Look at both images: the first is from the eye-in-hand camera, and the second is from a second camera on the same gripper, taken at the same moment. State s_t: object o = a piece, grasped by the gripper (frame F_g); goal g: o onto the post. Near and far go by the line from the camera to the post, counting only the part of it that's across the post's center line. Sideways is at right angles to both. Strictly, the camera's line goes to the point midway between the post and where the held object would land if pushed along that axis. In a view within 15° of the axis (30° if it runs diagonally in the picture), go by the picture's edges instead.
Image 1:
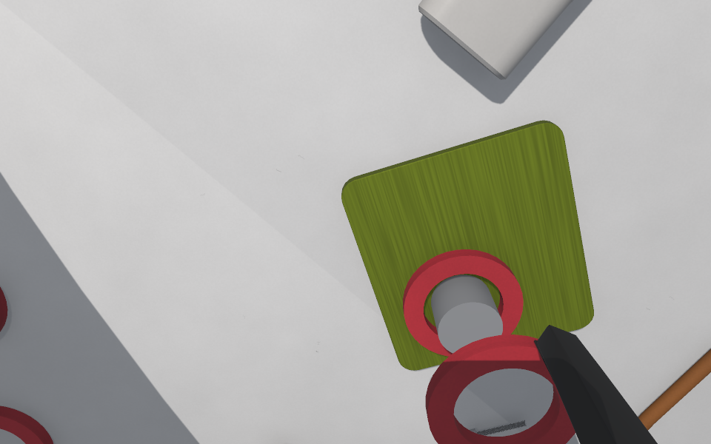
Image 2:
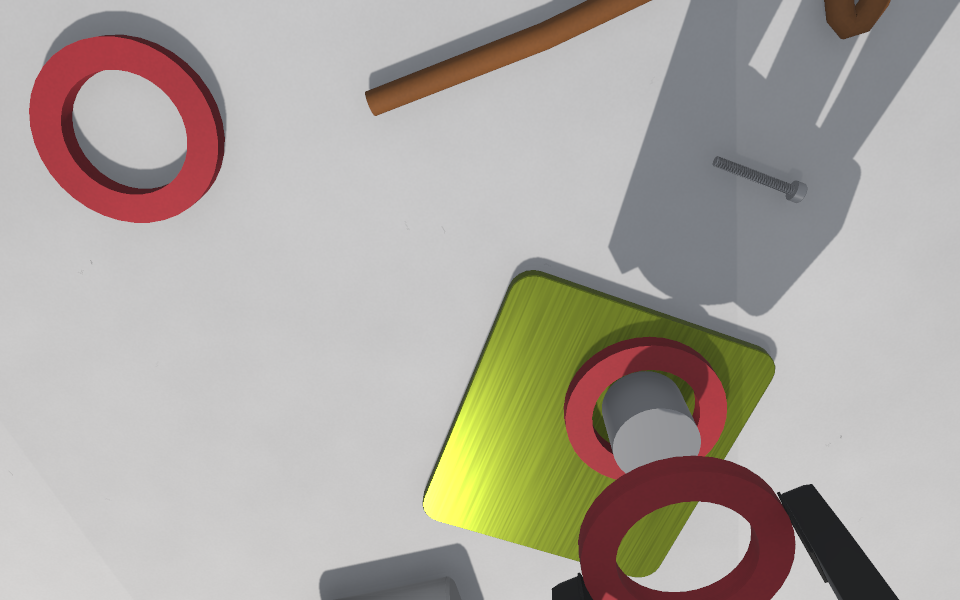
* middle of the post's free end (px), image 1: (470, 330)
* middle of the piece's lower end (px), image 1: (501, 397)
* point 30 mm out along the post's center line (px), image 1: (487, 382)
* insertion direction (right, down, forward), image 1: [0.00, -0.40, 0.91]
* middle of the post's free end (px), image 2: (656, 445)
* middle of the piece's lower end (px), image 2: (681, 540)
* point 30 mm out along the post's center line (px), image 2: (683, 517)
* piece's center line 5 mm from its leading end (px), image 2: (686, 555)
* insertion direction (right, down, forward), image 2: [0.00, -0.40, 0.91]
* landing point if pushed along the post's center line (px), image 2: (647, 444)
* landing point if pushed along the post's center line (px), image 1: (477, 327)
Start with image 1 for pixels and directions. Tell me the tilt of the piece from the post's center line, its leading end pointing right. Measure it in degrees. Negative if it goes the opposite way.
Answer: 0
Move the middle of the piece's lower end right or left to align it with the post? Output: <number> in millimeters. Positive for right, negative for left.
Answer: -3
